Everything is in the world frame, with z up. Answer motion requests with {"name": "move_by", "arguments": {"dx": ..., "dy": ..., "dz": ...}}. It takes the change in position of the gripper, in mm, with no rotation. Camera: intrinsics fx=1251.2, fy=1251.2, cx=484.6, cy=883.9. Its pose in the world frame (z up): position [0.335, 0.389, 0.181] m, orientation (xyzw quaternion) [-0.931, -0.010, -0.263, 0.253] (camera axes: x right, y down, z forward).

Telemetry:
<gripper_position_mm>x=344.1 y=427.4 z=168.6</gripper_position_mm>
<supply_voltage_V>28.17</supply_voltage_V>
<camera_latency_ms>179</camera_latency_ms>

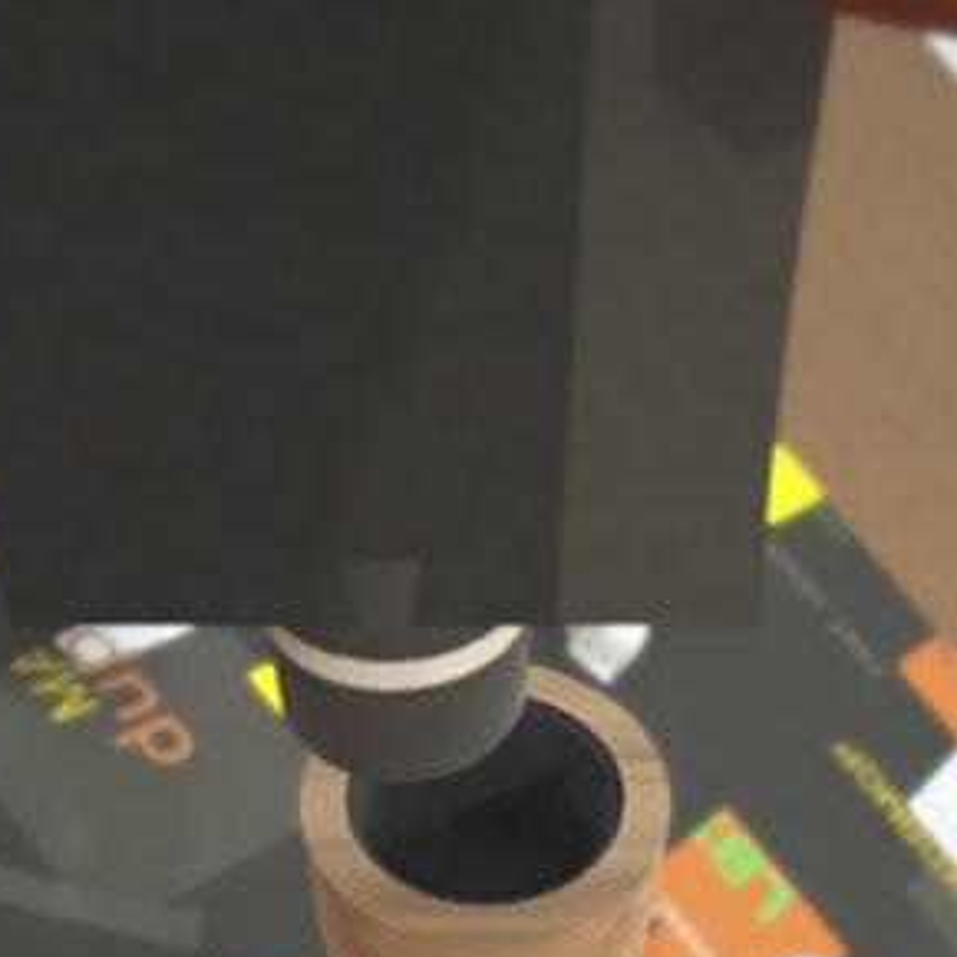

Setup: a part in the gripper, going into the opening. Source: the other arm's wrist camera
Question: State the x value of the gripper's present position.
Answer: 344.1
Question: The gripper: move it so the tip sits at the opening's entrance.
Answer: {"name": "move_by", "arguments": {"dx": 6.1, "dy": -1.5, "dz": -3.7}}
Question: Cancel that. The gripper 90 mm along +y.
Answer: {"name": "move_by", "arguments": {"dx": 0.0, "dy": 90.0, "dz": 0.0}}
